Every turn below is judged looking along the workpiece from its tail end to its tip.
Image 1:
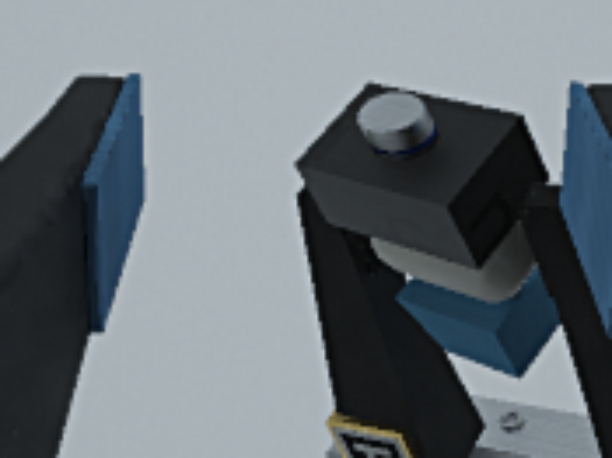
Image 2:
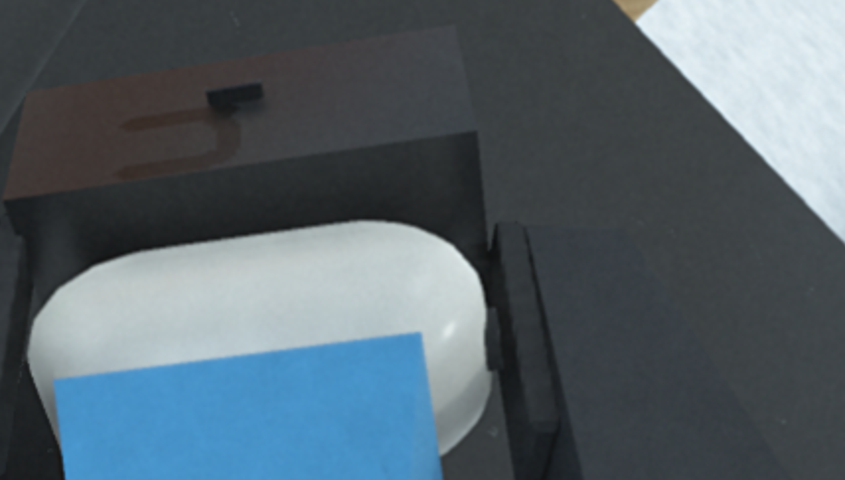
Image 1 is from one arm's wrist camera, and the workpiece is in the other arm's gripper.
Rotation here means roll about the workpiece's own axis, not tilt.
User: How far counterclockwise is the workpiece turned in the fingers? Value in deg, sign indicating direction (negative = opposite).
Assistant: 11
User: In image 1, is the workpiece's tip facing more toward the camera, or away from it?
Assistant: Toward
